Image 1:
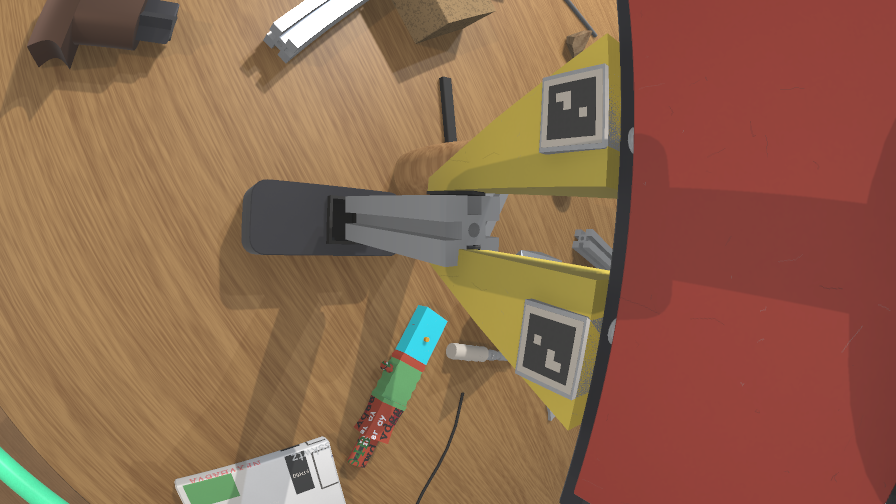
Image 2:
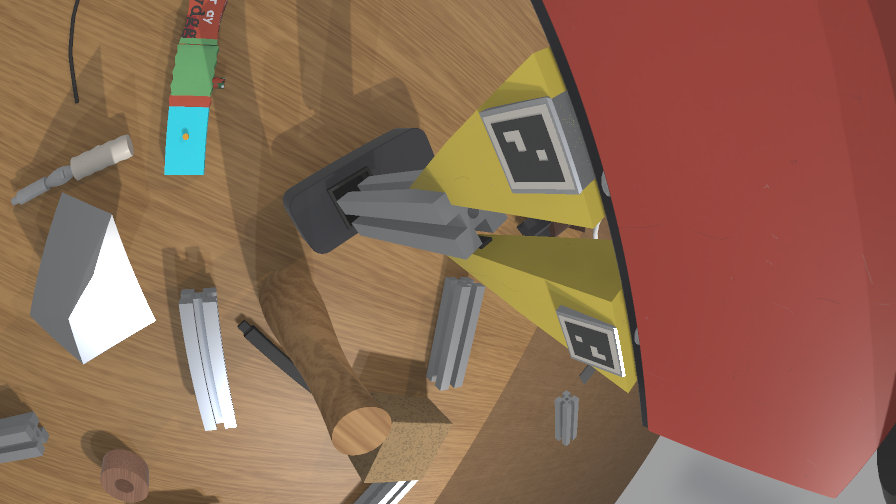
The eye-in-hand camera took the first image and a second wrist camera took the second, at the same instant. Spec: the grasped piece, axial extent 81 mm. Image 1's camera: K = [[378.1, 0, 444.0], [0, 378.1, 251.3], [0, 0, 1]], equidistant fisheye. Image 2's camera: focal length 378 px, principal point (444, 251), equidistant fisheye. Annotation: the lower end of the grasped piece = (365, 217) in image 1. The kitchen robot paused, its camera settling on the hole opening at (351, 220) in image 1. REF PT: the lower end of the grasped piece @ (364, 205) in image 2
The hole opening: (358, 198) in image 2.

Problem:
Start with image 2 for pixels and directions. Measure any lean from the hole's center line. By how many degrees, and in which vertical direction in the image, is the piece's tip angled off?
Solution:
8° down

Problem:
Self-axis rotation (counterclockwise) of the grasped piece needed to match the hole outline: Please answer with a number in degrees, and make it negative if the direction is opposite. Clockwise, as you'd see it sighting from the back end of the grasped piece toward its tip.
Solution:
-5

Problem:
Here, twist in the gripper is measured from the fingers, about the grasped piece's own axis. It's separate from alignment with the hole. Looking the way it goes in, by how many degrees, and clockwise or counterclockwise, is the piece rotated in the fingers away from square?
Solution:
It's rotated 5° counterclockwise away from square.

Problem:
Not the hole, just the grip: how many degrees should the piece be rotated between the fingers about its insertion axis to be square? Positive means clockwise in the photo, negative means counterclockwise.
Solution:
5°
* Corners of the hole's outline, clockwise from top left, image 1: (333, 198), (369, 201), (368, 241), (331, 240)
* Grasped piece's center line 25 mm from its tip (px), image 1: (388, 219)
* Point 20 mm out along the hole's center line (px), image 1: (370, 217)
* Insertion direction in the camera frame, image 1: [-0.65, -0.01, 0.76]
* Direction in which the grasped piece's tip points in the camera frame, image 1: [-0.57, -0.12, 0.81]
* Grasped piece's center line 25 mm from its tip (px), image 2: (387, 206)
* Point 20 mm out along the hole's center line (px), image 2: (373, 205)
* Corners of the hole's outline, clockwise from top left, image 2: (332, 191), (367, 170), (383, 205), (350, 226)
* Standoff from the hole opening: 11.3 mm
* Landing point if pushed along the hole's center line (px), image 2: (356, 202)
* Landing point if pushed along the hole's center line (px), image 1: (354, 218)

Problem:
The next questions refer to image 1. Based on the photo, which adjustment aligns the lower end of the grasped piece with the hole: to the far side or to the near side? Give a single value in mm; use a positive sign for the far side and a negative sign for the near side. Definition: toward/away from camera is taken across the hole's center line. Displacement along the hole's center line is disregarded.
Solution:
-2.0
